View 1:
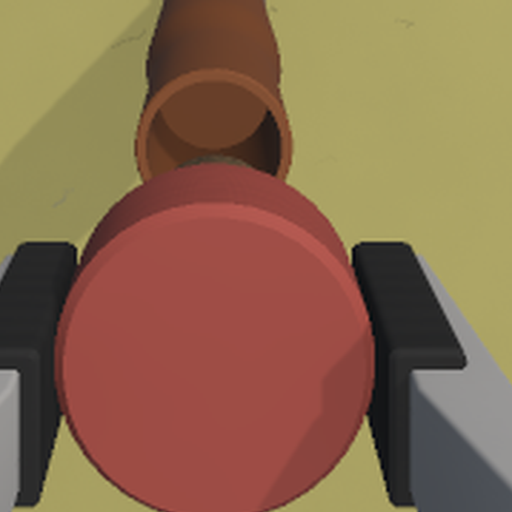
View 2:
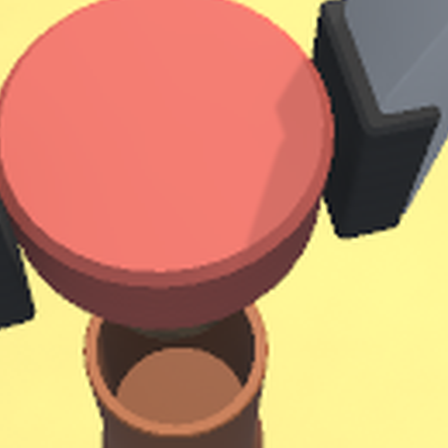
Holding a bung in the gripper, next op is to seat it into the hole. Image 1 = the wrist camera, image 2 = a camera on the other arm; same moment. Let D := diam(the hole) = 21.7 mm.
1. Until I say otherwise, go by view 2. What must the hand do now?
It's lined up and straight, so guide it straight in.
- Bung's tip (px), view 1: [214, 219]
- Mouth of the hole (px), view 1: [213, 148]
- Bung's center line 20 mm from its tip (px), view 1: [214, 292]
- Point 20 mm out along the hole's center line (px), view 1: [213, 194]
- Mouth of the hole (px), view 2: [175, 347]
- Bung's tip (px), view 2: [170, 269]
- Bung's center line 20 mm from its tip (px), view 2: [165, 194]
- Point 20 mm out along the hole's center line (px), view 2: [171, 296]
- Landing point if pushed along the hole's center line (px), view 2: [176, 347]
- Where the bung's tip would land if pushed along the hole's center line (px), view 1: [214, 148]
